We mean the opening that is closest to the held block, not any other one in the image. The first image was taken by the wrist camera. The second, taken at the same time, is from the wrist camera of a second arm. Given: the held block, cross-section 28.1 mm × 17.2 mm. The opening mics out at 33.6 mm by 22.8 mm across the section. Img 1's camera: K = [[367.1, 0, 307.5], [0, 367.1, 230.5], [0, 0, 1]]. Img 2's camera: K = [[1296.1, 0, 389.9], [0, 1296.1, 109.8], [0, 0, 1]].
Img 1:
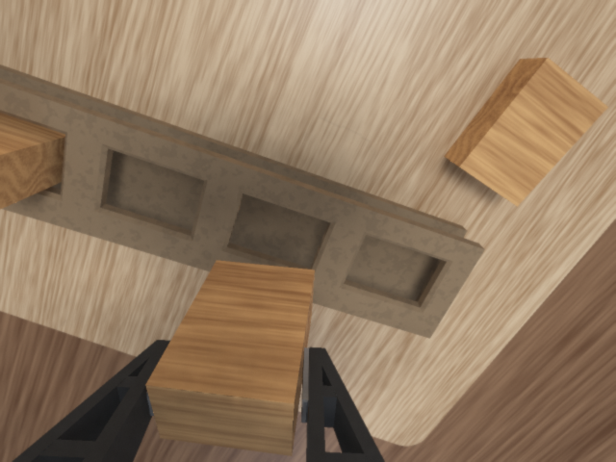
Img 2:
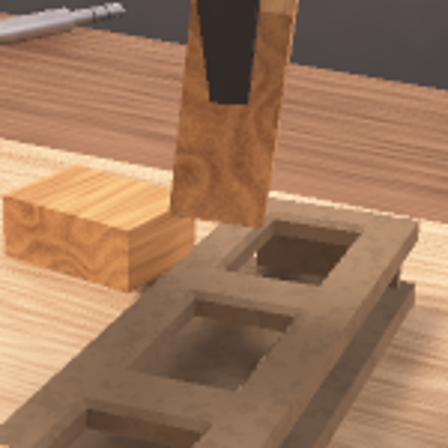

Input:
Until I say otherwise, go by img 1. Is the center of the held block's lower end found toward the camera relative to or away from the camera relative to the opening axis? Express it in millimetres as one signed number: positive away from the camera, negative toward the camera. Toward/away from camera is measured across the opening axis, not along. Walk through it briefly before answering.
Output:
Img 1: leading end at (265, 288), opening at (277, 236)
Img 2: leading end at (224, 188), opening at (213, 336)
Let g be the gap along the axis, d the offset away from img 1's camera, and s the offset to the right in img 1
s ≈ -0.3 mm
In img 1 it looks 15.6 mm out along the axis: 0.43 g + 0.9 d = 15.6
In img 2 it looks 28.0 mm out along the axis: 0.88 g - 0.13 d + 0.45 s = 28.0
Solving: g = 32.3 mm, d = 1.9 mm
Final answer: 1.9
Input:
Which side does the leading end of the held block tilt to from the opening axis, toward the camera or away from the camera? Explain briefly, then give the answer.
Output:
If it were straight, the held block would be seen about 34° from end-on
It's seen about 41° from end-on
Its back end leans 41 - 34 = 7° away from the camera, so its leading end points toward the camera
Final answer: toward
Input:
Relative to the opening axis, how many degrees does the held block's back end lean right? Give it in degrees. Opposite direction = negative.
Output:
-4
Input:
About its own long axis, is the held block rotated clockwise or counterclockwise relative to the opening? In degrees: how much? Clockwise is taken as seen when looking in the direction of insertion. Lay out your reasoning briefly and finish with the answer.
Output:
Across its leading end, its midline runs from (218, 283) to (313, 293)
Matched to the opening, that would run from (219, 273) to (310, 304)
So it's rolled about 17° counterclockwise
Final answer: counterclockwise, 17°
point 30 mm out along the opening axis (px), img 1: (268, 279)
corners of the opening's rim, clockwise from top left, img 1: (242, 194), (330, 224), (310, 275), (226, 248)
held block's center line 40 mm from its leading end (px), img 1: (224, 415)
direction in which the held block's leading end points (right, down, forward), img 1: [0.11, -0.50, 0.86]
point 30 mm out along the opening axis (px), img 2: (214, 196)
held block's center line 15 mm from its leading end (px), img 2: (233, 117)
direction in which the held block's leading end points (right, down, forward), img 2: [-0.16, 0.91, 0.38]
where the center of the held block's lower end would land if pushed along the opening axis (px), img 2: (222, 338)
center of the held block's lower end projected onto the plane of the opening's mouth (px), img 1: (275, 241)
